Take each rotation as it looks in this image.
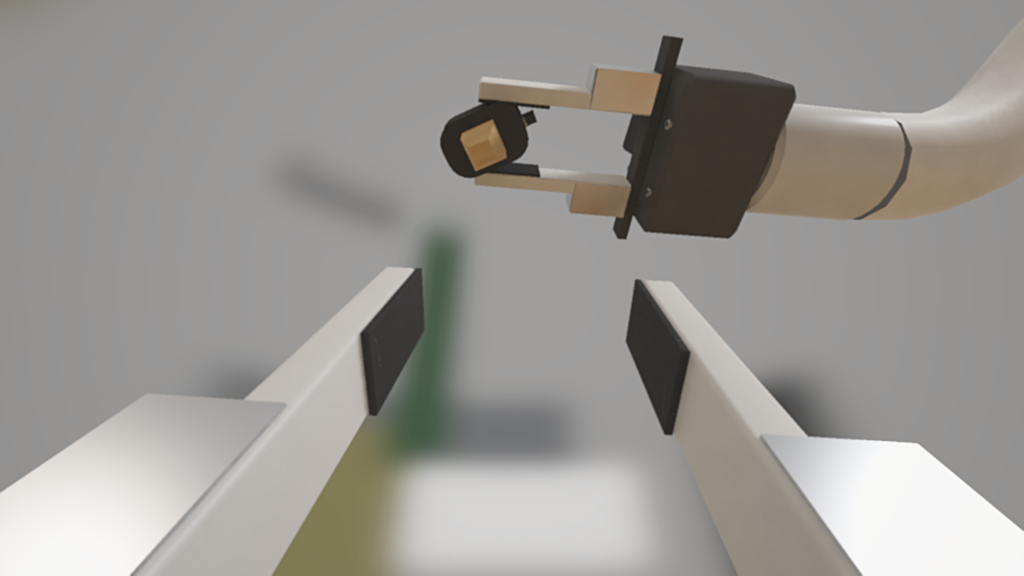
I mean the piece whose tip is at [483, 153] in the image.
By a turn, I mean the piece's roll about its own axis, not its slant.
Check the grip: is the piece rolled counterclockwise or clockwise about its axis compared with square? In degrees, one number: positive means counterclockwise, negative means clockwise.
28

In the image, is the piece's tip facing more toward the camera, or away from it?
toward

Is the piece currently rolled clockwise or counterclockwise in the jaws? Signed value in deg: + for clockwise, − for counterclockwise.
-28
